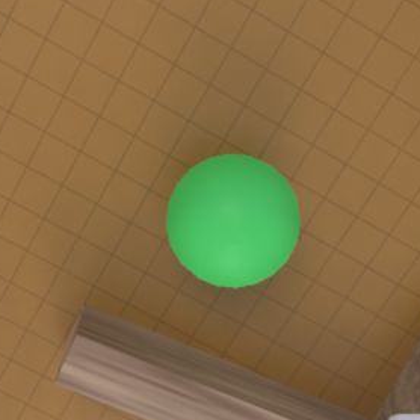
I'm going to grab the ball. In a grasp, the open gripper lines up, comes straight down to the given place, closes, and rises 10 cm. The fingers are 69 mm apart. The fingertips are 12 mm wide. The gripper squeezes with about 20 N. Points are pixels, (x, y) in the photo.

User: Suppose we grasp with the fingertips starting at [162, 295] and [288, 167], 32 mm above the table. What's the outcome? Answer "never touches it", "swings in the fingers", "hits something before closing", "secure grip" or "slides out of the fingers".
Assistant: secure grip
